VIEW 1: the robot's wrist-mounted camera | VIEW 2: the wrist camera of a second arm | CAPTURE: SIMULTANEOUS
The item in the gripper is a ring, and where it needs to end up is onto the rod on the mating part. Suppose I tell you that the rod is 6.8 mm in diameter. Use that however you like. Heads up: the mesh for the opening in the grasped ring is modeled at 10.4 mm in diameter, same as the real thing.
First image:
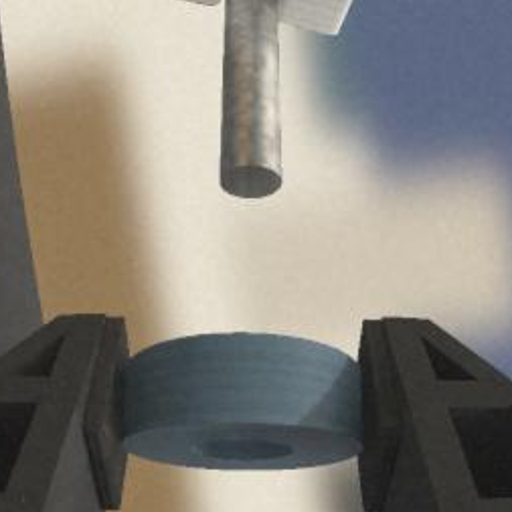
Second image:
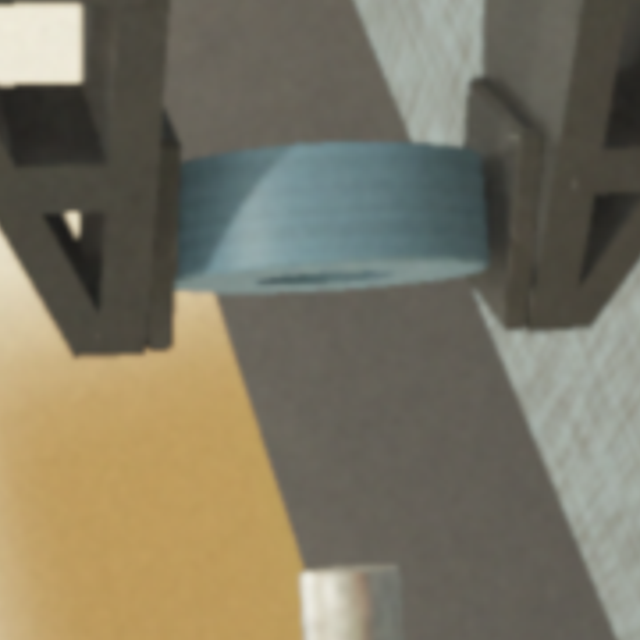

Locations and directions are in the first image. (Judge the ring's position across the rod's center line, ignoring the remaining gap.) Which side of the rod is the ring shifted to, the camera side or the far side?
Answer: The far side, 4.3 mm.
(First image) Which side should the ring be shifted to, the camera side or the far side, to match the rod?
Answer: The camera side, 4.3 mm.
